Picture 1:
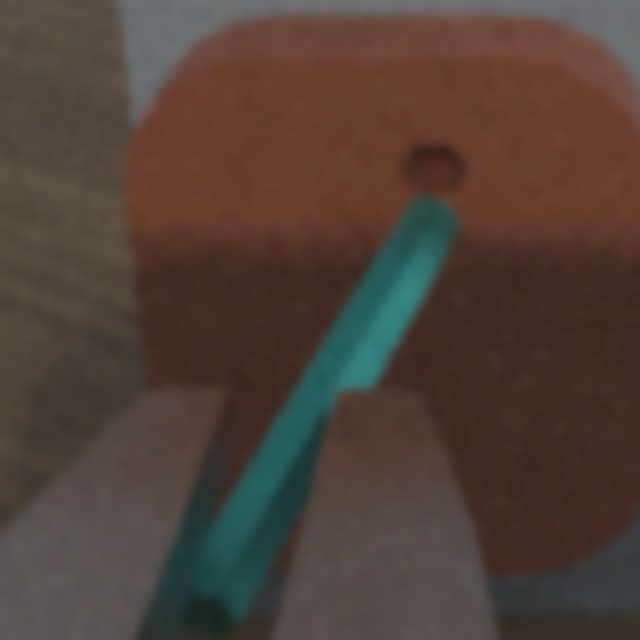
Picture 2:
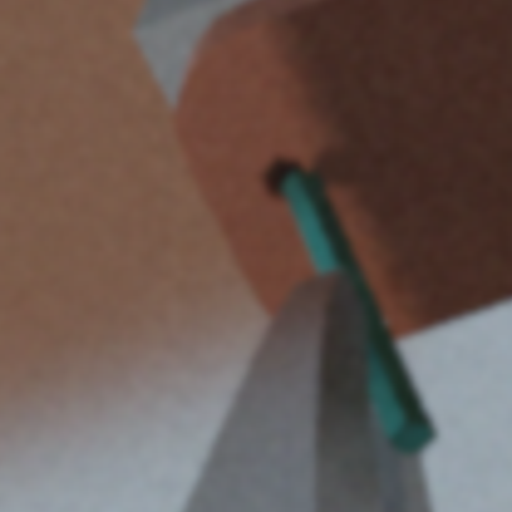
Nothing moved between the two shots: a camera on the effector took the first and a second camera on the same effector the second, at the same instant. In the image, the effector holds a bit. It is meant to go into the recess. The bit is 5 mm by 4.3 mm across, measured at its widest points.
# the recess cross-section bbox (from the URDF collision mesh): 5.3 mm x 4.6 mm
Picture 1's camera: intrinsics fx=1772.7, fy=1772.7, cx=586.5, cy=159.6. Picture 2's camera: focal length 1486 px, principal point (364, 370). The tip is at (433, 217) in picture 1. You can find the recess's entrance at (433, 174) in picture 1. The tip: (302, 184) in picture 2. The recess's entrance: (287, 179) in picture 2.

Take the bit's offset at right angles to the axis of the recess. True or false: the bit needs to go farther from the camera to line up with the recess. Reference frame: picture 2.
True
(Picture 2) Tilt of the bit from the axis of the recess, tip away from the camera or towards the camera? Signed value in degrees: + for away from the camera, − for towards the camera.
-9
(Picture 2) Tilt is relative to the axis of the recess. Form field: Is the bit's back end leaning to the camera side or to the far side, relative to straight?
The back end leans 9° to the far side.
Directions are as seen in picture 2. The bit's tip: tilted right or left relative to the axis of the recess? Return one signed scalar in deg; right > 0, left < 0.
-18
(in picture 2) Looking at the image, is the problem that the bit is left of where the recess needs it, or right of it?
It's right of it.
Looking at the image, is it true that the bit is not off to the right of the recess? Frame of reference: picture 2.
No
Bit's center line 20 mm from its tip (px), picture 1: (334, 387)
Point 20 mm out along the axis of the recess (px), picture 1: (410, 294)
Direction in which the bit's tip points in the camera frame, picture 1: [0.28, -0.56, 0.78]
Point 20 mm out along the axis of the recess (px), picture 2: (277, 264)
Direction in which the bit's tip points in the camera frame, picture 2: [-0.28, -0.66, 0.70]
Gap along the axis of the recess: 3.5 mm
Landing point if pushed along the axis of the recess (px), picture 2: (303, 171)
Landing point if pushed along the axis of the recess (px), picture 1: (437, 198)
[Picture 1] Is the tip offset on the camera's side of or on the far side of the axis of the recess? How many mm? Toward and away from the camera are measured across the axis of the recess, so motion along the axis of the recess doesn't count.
2.1 mm to the far side
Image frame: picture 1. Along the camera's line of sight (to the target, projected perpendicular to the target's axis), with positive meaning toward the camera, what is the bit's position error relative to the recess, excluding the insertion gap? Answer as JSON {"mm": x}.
{"mm": -2.1}
